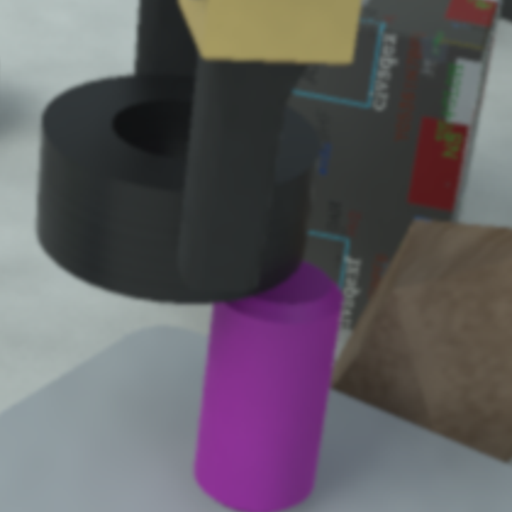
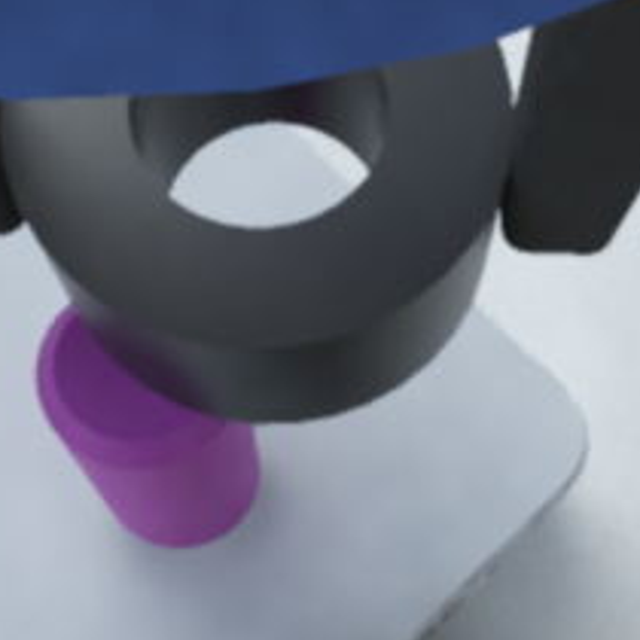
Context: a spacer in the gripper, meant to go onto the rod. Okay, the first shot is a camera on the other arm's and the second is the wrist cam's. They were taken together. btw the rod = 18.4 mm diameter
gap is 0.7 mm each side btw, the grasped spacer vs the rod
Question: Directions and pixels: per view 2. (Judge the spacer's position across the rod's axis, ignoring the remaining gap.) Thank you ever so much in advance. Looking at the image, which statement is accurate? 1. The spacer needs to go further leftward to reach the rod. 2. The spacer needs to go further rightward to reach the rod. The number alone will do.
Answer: 1
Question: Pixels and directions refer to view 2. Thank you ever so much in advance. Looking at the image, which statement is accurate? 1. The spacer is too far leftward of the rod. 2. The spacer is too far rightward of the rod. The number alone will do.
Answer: 2
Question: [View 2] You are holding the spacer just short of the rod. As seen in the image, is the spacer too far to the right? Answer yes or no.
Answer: Yes
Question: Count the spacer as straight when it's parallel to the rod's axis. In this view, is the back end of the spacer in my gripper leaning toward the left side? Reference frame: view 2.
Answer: Yes
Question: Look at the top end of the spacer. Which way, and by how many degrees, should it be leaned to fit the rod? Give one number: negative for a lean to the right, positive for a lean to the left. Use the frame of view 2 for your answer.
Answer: -2°
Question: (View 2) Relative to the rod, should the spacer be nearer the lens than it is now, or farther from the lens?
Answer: Nearer
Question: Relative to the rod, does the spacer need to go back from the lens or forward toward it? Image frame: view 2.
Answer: Forward toward the lens, 10.6 mm.
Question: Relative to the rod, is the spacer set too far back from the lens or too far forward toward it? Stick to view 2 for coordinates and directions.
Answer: Too far back from the lens, 10.6 mm.
